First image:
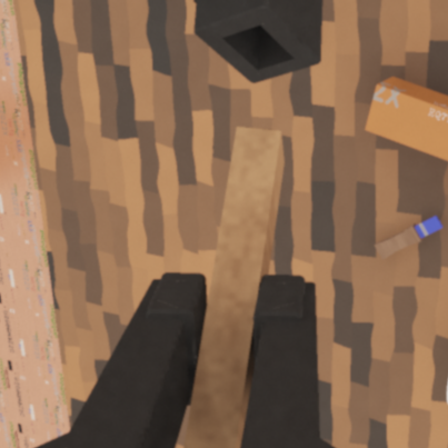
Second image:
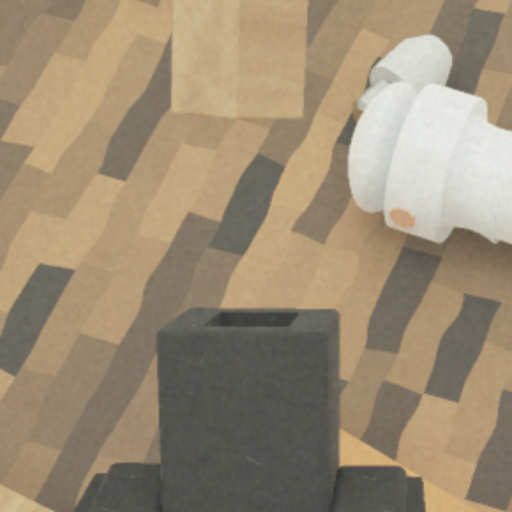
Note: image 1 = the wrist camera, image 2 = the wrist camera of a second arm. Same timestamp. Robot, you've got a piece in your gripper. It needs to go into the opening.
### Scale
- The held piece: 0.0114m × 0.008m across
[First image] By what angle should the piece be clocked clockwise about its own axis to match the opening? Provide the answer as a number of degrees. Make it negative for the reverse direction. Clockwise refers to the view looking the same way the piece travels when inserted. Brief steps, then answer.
Across its tip, its midline runs from [239, 141] to [283, 146]
Matched to the opening, that would run from [243, 147] to [279, 140]
So it's rolled about 29° clockwise
Answer: -29
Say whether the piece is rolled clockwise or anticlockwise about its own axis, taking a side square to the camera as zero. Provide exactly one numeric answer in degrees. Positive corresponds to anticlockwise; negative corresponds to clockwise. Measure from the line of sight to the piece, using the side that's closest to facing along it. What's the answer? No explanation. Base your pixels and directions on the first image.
9
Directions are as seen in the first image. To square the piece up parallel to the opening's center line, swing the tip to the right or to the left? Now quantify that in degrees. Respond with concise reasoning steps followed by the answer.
Tip at [261, 144]
50 mm back along its center line: [221, 406]
If it were straight, that would be at [247, 409]
The difference has a component of 26.2 px to the left
At about 6.04 px/mm, that's 26.2 / 6.04 = 4.3 mm
Its back end leans asin(4.3 / 50) = 5° that way, so its tip points to the right
Answer: left, 5°
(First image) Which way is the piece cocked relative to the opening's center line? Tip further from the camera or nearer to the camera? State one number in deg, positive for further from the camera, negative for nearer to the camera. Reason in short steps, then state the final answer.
Tip at [261, 144]
50 mm back along its center line: [221, 406]
If it were straight, that would be at [247, 409]
The difference has a component of 1.0 px nearer to the camera
At about 1.22 px/mm, that's 1.0 / 1.22 = 0.8 mm
Its back end leans asin(0.8 / 50) = 1° that way, so its tip points further from the camera
Answer: 1
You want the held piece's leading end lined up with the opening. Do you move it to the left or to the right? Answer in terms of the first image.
left
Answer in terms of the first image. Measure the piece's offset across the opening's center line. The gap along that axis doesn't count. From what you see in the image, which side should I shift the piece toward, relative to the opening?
The left
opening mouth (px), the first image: [258, 48]
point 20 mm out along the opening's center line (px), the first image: [253, 140]
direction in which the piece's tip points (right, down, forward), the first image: [0.10, -0.93, 0.35]
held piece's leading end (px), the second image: [238, 116]
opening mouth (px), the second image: [253, 319]
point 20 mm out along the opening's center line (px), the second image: [249, 122]
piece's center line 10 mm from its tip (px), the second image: [241, 13]
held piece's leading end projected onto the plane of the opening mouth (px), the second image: [242, 317]
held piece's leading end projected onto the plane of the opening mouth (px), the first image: [266, 49]
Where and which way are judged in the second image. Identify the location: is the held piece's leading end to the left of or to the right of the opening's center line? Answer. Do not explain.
left
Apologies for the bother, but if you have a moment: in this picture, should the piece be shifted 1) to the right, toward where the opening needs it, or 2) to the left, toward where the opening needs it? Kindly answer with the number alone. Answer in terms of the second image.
1
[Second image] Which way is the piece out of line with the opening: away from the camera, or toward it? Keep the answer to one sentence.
It is out of line away from the camera.
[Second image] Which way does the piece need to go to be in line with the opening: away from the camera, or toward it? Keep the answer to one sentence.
It needs to go toward the camera.
